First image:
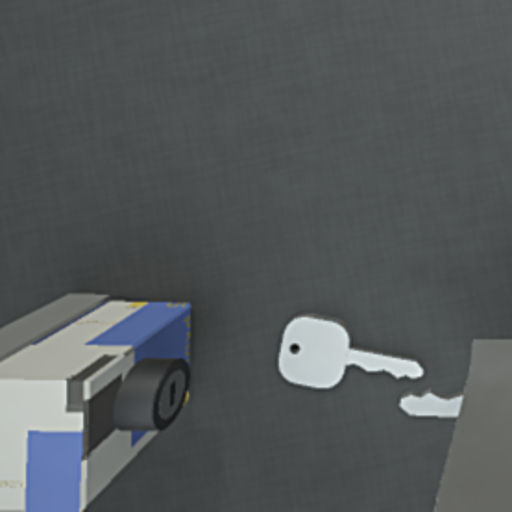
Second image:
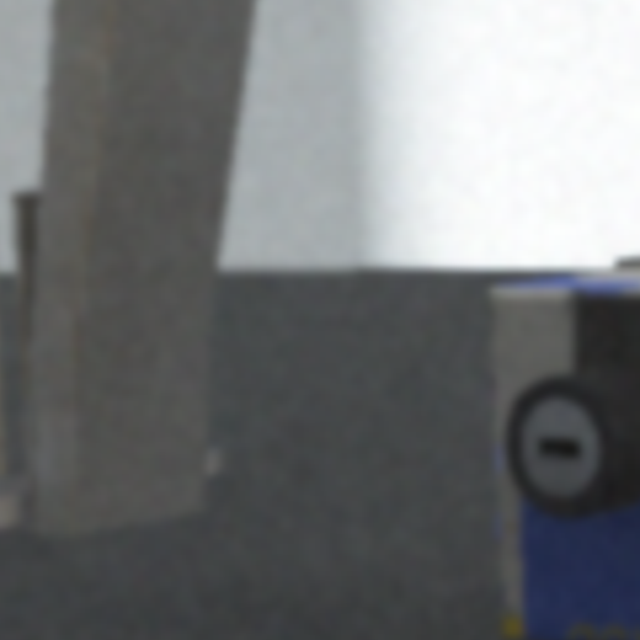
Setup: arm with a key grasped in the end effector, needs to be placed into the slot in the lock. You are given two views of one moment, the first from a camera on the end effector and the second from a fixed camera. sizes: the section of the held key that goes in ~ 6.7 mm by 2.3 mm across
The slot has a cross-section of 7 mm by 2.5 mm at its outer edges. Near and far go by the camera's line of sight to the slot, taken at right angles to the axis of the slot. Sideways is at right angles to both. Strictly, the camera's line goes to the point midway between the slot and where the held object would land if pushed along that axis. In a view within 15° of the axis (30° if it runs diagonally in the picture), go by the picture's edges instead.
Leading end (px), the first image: (401, 400)
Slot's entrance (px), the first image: (172, 393)
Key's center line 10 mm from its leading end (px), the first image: (435, 401)
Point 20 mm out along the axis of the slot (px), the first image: (237, 395)
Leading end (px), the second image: (214, 461)
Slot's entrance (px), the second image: (560, 447)
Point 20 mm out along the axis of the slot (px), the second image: (465, 465)
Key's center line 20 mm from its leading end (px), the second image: (95, 481)
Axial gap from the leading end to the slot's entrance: 71.9 mm
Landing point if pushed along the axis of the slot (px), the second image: (579, 397)
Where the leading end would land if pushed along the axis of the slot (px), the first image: (158, 395)
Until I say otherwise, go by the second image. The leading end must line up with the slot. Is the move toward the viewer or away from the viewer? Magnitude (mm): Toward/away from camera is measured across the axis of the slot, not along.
4.6 mm away
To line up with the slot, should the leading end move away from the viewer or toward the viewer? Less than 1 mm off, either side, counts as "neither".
Away
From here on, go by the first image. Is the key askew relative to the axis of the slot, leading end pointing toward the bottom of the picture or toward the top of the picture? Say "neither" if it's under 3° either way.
neither
